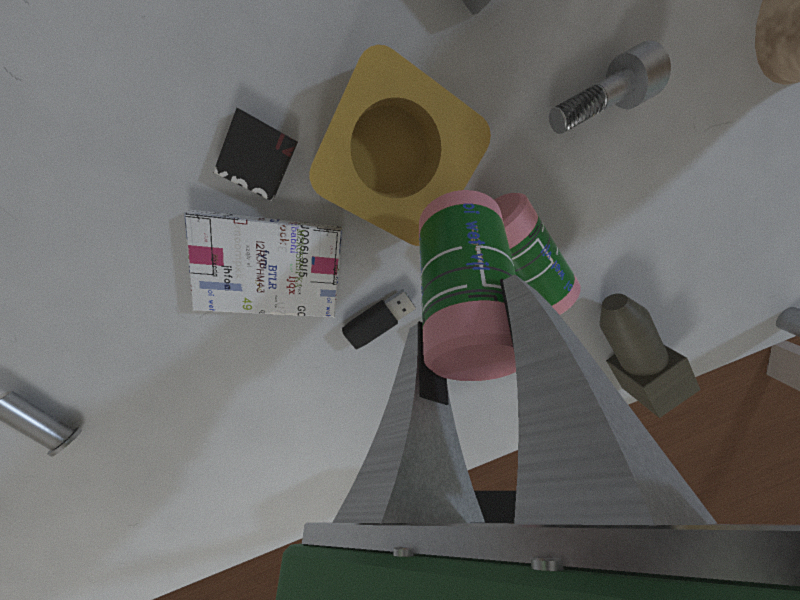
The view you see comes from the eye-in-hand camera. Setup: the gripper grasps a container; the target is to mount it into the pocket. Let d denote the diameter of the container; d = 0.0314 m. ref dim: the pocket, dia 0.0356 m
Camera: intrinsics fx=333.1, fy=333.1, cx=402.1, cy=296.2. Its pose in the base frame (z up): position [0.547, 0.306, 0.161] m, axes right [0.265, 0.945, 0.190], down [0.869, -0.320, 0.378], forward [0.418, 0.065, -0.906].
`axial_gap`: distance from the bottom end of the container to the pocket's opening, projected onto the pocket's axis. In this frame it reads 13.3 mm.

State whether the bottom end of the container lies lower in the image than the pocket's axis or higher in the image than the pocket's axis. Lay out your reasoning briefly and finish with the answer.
Leading end at (458,219), pocket at (397,150)
Gap along the axis ≈ 13.3 mm
Pushed straight in, it lands at (448,214)
Its miss has a component of 64.7 px down in the image
Scale that way ≈ 2.6 px/mm
Offset = 64.7 / 2.6 = 24.9 mm
Answer: Lower

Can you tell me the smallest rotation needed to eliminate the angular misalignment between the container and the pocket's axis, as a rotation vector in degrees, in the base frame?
[-18, -30, 0]

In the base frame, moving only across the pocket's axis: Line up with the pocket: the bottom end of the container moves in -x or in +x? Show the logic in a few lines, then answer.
Move right ≈ -22.0 mm, along [0.27, 0.96, 0.00]
Move down in the image ≈ -24.9 mm, along [0.96, -0.27, 0.00]
x: -22.0 × 0.27 + -24.9 × 0.96 = -29.8 mm
Answer: -x

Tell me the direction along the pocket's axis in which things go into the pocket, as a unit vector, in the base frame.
[0.00, 0.00, -1.00]

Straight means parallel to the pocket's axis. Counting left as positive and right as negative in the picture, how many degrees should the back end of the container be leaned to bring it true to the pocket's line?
-9°

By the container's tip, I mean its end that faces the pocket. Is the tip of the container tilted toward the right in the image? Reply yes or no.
yes

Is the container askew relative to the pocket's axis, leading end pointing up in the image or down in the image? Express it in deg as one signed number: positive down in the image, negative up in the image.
-33

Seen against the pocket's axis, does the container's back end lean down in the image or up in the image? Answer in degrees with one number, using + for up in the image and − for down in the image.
-33

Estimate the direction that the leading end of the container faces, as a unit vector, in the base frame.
[-0.49, 0.30, -0.82]

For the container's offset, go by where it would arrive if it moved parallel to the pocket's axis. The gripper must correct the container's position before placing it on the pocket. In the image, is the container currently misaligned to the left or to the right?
To the right

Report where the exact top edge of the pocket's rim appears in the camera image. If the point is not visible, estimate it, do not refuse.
(396,97)

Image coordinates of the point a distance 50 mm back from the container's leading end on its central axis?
(474,334)

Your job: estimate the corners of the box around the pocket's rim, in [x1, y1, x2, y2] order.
[350, 97, 441, 198]

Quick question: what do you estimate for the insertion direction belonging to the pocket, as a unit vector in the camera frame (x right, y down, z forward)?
[-0.19, -0.38, 0.91]

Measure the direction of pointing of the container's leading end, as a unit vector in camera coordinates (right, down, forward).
[0.00, -0.83, 0.56]

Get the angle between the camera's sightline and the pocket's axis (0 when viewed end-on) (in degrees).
10°

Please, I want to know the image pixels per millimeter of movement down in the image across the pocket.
2.8
